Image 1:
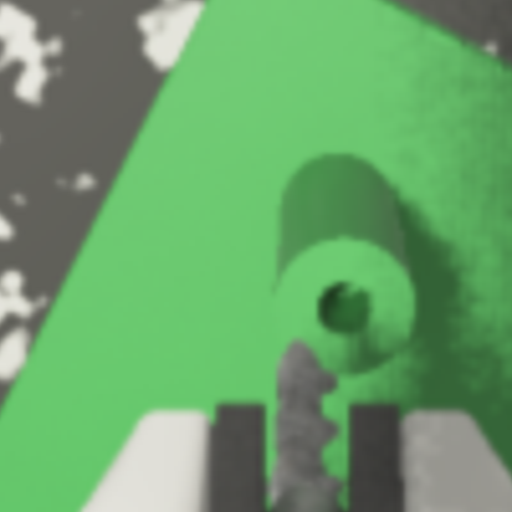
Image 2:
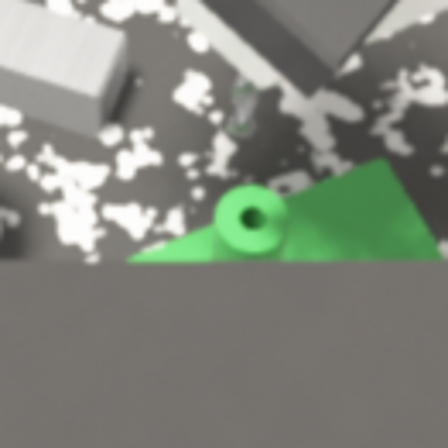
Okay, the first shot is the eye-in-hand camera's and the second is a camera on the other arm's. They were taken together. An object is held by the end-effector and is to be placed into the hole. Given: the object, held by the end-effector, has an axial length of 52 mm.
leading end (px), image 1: [307, 366]
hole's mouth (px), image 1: [344, 308]
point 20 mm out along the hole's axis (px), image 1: [349, 381]
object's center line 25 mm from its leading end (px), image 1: [307, 496]
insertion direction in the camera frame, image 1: [0.00, -0.34, 0.94]
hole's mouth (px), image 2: [252, 218]
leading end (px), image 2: [239, 131]
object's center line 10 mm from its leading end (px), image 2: [244, 91]
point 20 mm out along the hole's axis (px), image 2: [263, 149]
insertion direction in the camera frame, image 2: [0.01, 0.54, 0.84]
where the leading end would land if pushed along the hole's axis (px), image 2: [226, 222]
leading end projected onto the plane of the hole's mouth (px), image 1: [307, 274]
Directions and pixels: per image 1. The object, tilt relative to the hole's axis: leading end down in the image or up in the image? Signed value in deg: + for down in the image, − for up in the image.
0
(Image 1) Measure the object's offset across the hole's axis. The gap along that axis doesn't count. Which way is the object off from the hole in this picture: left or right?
left
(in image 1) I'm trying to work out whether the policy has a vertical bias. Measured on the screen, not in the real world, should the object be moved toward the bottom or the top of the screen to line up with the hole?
Bottom
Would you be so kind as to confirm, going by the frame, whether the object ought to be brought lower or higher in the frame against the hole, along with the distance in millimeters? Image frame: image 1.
Lower, 2.6 mm
